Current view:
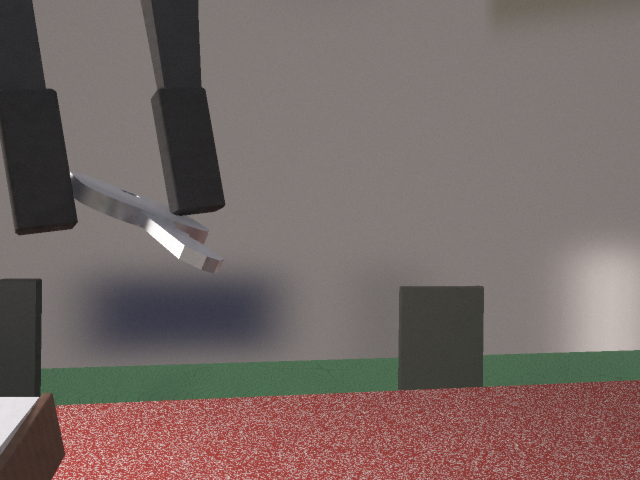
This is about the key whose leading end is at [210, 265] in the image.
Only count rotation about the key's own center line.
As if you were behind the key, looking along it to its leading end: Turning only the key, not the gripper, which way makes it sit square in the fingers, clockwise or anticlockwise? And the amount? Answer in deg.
clockwise, 26.8 degrees
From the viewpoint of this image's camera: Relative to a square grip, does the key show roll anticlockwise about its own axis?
no
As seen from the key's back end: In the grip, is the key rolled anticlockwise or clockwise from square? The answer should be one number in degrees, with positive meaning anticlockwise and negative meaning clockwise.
26.8
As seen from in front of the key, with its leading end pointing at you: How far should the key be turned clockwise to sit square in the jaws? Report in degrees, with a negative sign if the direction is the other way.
-26.8
